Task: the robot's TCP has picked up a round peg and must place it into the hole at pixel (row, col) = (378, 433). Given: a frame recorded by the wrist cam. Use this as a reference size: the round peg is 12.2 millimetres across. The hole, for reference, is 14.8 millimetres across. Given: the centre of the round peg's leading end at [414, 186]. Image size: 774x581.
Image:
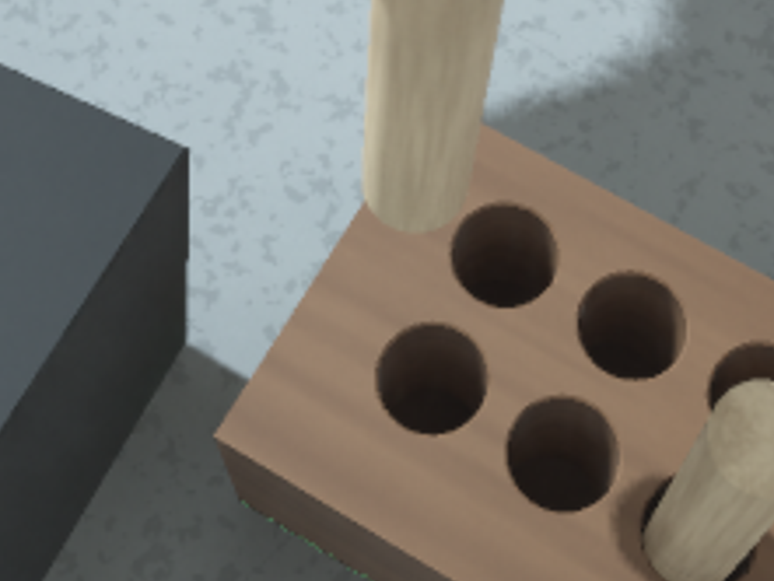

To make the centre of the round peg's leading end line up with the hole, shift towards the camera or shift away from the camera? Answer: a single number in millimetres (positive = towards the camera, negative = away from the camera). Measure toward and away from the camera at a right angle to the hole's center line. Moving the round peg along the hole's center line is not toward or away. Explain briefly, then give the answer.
Tip at [414, 186], hole at [433, 378]
Gap along the axis ≈ 43.3 mm
Pushed straight in, it lands at [414, 302]
Its miss has a component of 75.6 px away from the camera
Scale that way ≈ 7.32 px/mm
Offset = 75.6 / 7.32 = 10.3 mm
Answer: 10.3
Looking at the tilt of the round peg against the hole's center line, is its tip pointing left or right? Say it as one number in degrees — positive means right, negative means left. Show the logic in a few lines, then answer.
Tip at [414, 186]
30 mm back along its center line: [428, 75]
If it were straight, that would be at [415, 77]
The difference has a component of 12.9 px right
At about 9.98 px/mm, that's 12.9 / 9.98 = 1.3 mm
Its tail end leans asin(1.3 / 30) = 2° that way, so its tip points left
Answer: -2
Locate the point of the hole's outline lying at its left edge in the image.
[377, 377]
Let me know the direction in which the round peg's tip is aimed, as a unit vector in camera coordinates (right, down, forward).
[-0.08, 0.50, 0.86]
